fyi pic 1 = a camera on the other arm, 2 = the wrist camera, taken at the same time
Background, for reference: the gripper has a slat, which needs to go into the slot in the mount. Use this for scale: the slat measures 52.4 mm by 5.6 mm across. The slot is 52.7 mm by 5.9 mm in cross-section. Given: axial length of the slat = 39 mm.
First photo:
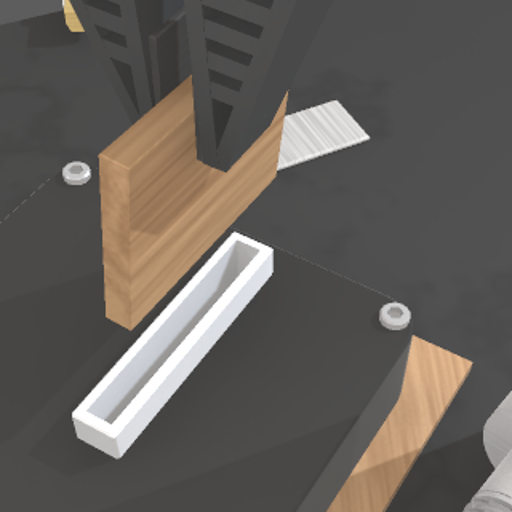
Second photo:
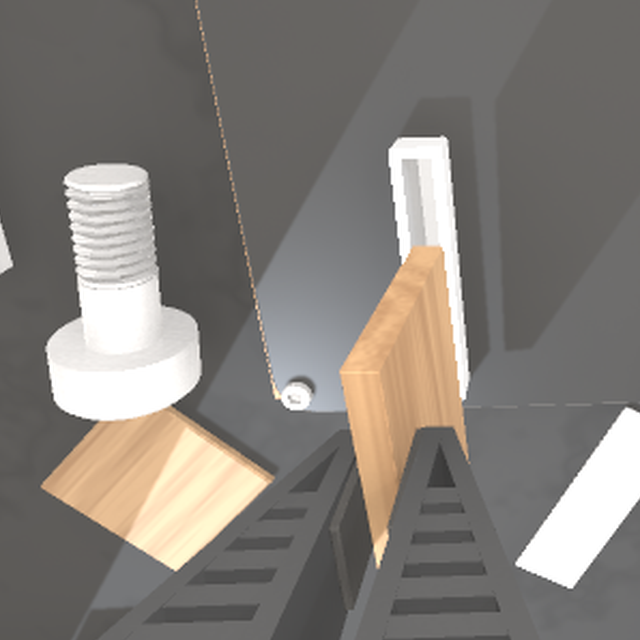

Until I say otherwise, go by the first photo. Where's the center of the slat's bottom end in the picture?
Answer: (197, 242)
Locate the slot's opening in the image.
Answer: (178, 325)
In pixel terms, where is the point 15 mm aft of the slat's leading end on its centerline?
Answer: (200, 185)
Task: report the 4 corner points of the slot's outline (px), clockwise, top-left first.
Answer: (236, 239), (260, 250), (111, 424), (85, 411)
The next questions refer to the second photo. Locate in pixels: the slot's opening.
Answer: (429, 283)
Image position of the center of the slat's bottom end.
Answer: (443, 365)
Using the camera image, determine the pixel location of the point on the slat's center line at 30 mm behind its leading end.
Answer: (401, 474)
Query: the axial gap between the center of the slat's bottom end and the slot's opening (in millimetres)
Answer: 10.7 mm
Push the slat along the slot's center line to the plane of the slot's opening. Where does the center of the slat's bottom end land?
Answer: (451, 337)
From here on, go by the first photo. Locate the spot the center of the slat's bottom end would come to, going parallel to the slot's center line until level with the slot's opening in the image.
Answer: (199, 279)
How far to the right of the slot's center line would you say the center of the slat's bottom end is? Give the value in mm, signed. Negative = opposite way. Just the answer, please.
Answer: +4.9
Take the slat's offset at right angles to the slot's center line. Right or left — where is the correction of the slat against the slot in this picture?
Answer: Left
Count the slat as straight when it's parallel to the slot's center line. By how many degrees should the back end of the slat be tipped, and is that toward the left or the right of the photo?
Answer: 5.3°, toward the left.
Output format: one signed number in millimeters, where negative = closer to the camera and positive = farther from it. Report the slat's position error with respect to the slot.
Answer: 12.1
